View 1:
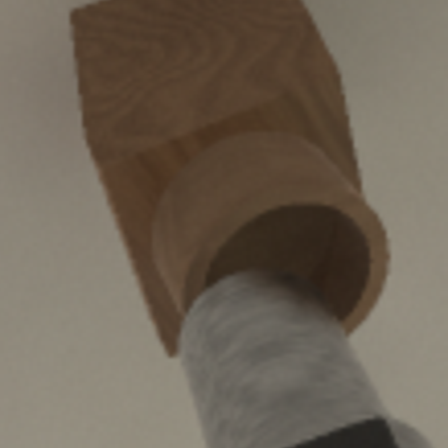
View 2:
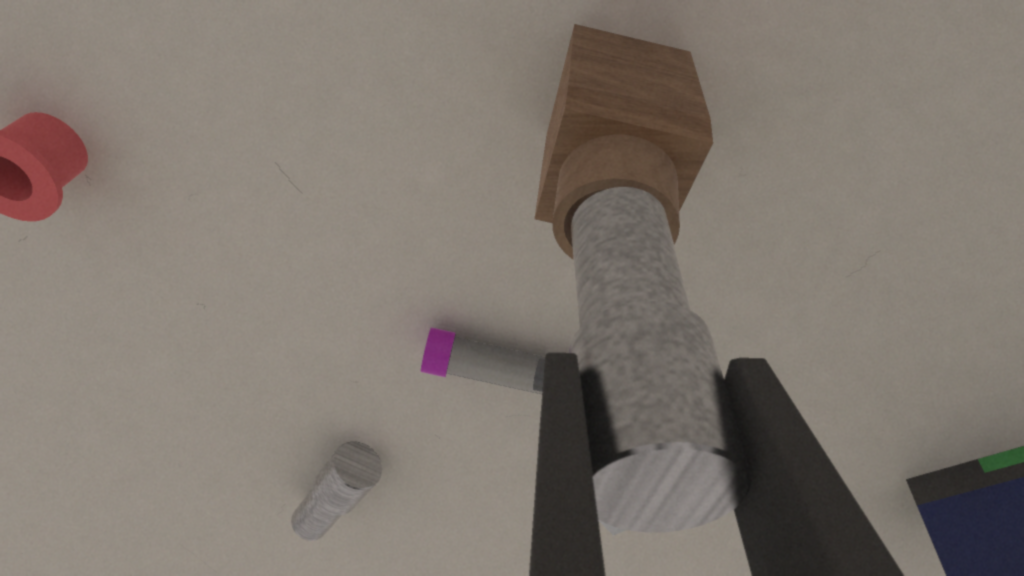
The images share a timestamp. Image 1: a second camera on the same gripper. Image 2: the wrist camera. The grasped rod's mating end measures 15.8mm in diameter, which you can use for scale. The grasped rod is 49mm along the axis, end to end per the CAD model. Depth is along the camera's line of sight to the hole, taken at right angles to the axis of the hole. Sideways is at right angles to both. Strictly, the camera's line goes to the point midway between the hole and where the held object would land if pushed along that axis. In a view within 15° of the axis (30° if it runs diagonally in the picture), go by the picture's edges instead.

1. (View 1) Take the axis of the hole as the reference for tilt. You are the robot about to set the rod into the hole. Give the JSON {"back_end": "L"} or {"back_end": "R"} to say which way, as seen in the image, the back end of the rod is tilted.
{"back_end": "L"}
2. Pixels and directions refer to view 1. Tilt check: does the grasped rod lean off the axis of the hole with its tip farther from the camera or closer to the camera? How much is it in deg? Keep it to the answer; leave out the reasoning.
farther, 7°
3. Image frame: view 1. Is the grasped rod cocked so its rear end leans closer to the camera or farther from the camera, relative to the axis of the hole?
closer
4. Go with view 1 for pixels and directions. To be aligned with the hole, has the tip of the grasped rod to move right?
yes
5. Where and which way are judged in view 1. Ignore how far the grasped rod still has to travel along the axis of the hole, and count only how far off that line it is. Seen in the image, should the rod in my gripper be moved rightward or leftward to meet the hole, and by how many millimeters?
Rightward, 5.6 mm
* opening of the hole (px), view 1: [287, 282]
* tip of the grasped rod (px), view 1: [256, 339]
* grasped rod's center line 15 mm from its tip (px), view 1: [292, 423]
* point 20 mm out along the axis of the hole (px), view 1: [365, 397]
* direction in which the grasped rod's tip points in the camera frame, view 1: [-0.11, -0.54, 0.83]
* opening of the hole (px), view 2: [615, 228]
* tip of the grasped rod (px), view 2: [618, 226]
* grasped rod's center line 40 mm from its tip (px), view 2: [653, 428]
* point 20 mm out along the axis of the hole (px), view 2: [611, 314]
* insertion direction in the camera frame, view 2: [0.13, -0.74, 0.66]
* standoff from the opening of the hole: 0.55 cm
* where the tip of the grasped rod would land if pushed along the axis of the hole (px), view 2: [619, 204]
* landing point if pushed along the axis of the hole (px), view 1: [239, 309]
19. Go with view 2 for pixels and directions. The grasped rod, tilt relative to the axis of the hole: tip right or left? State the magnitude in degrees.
left, 8°
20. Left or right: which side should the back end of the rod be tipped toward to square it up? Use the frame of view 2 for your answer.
Left
